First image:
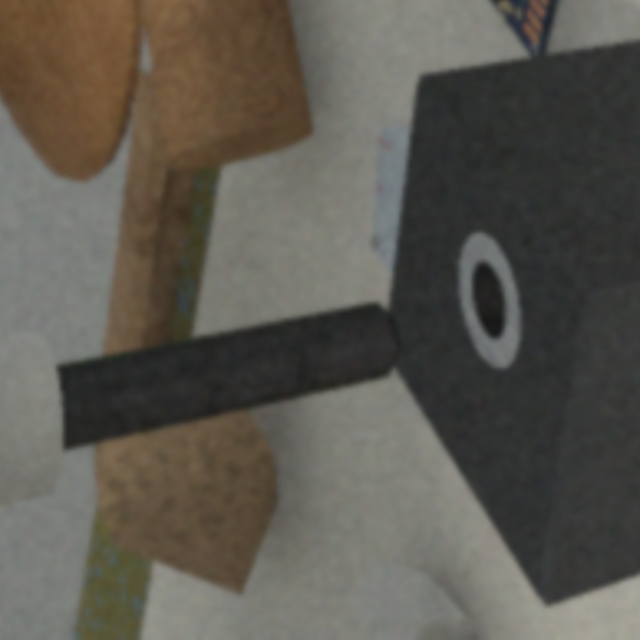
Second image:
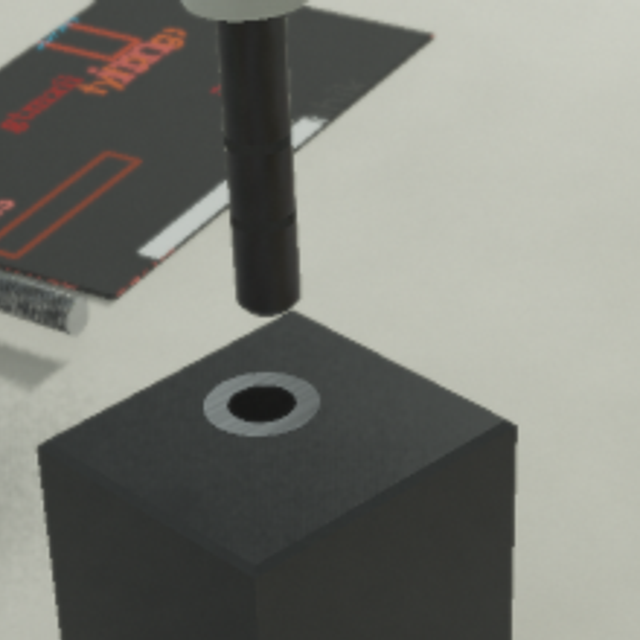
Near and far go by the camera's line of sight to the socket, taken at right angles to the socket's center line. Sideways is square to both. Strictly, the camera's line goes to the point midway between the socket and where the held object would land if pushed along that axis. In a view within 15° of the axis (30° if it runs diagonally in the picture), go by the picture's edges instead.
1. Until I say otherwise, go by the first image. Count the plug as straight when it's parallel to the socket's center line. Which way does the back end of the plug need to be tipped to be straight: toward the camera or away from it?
The back end needs to be tipped away from the camera.
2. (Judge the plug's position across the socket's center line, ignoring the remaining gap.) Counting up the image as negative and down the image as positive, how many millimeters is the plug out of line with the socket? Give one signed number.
+1.1 mm
